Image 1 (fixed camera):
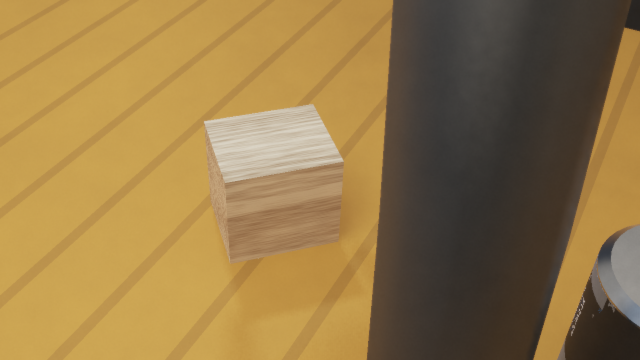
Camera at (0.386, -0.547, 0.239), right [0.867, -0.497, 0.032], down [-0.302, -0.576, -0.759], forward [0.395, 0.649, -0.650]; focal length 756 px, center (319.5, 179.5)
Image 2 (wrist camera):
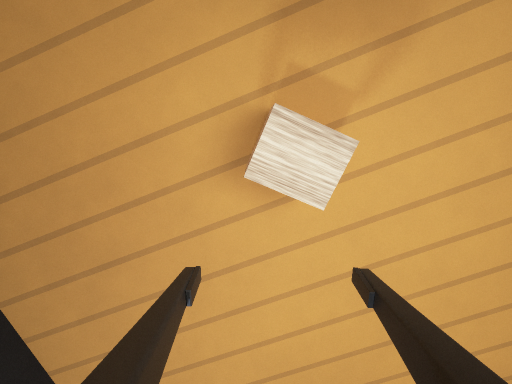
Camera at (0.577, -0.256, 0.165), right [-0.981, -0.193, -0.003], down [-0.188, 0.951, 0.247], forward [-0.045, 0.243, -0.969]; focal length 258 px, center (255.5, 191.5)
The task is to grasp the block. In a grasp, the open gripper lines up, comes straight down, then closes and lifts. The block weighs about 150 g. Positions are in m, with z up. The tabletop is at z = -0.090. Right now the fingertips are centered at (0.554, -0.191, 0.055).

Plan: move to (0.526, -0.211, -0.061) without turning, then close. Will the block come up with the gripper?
No.

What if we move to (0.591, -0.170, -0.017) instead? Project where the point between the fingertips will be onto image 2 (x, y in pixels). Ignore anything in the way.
(216, 236)

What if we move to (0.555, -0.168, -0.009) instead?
(262, 251)
